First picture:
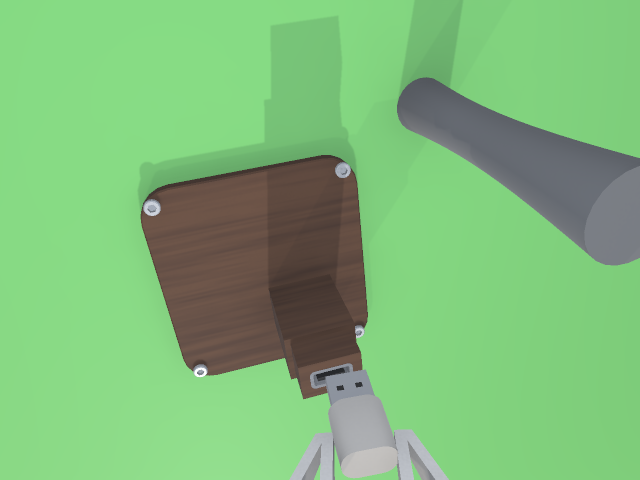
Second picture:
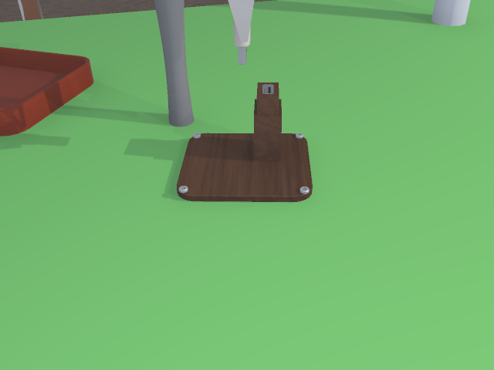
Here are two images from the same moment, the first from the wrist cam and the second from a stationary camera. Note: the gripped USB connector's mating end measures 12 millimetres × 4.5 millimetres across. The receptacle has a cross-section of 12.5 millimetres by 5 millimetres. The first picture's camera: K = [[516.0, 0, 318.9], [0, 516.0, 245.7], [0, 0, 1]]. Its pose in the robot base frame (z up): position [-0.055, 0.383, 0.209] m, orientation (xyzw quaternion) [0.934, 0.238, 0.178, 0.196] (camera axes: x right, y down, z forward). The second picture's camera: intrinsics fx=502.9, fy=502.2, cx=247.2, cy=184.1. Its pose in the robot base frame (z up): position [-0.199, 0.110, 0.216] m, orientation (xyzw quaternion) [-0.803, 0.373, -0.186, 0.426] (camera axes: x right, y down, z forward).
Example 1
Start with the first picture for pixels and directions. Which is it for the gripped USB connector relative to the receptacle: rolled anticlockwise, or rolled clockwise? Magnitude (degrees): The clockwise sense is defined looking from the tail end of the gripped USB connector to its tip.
1° clockwise
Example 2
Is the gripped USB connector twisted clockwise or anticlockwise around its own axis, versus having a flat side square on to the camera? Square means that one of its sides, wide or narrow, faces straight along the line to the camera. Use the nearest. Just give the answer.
Clockwise
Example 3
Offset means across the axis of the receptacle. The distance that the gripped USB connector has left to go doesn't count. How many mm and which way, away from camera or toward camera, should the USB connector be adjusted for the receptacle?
15.6 mm away from the camera.
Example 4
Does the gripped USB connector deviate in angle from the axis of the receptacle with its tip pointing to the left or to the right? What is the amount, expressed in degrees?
5° right
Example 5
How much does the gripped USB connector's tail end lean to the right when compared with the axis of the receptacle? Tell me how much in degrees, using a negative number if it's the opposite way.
-5
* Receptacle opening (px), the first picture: (331, 375)
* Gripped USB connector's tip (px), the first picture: (346, 378)
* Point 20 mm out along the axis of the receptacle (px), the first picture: (349, 419)
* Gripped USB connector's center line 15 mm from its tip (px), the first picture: (357, 417)
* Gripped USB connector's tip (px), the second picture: (242, 60)
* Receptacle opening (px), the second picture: (268, 89)
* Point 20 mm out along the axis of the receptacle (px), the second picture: (268, 59)
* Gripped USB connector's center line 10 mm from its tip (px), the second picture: (242, 45)
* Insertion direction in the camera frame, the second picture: [0.02, 0.82, 0.57]
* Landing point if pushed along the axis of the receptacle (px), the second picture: (243, 88)
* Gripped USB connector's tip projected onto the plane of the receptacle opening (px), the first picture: (329, 338)
